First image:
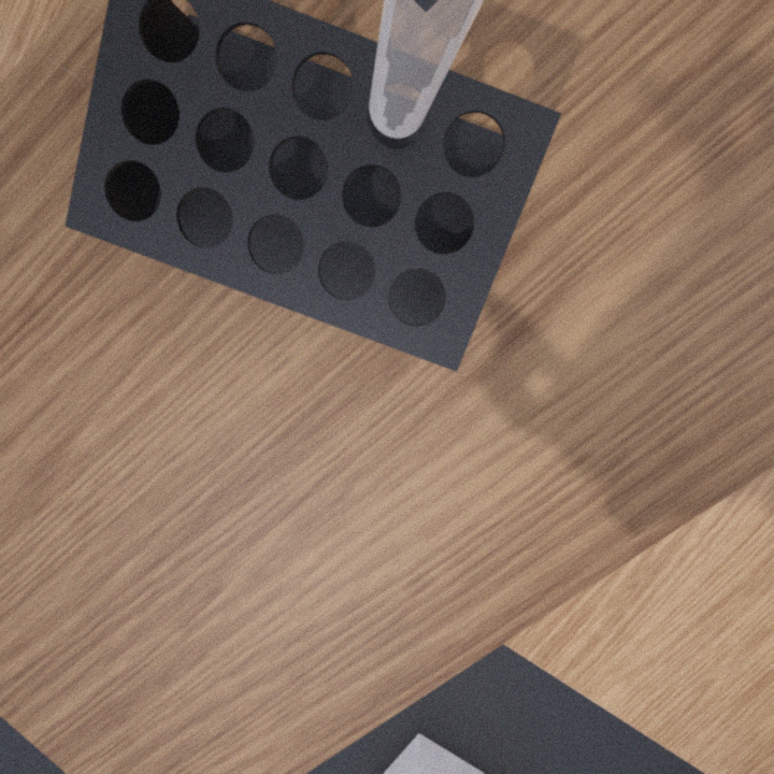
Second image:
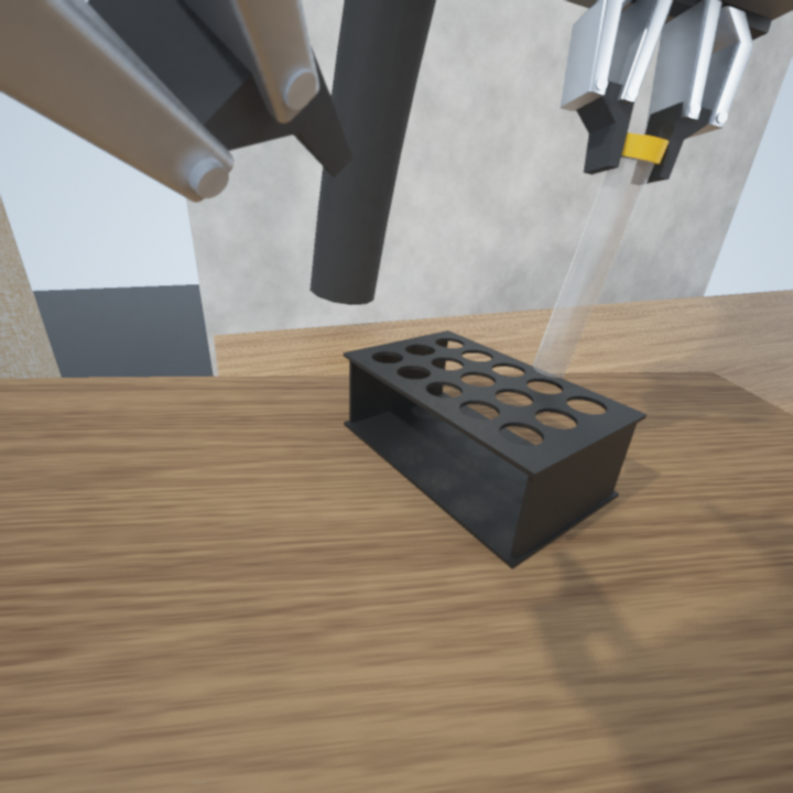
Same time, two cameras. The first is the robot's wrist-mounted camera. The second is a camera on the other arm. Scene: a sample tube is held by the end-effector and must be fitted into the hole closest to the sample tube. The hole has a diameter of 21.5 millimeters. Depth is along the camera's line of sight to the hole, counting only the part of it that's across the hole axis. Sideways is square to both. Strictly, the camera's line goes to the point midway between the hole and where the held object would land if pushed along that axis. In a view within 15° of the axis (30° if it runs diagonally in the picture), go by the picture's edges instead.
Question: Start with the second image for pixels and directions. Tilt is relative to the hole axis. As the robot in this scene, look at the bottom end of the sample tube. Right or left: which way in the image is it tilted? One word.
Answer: left

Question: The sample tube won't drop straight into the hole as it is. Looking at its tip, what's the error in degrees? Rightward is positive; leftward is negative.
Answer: -8°
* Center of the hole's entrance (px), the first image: (398, 115)
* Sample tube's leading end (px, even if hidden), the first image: (397, 108)
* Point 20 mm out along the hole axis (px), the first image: (395, 98)
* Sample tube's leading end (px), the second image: (547, 371)
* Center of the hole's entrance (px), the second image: (544, 385)
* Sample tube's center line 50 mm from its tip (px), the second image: (580, 289)
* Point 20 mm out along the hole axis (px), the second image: (551, 354)
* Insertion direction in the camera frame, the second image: [-0.05, 0.89, 0.46]
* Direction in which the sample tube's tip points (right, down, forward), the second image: [-0.18, 0.85, 0.50]
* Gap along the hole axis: 9.3 mm
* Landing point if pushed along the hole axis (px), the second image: (544, 385)
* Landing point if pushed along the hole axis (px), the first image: (398, 115)

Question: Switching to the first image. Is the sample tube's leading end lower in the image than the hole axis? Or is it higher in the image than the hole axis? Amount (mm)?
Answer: Lower, 0.1 mm
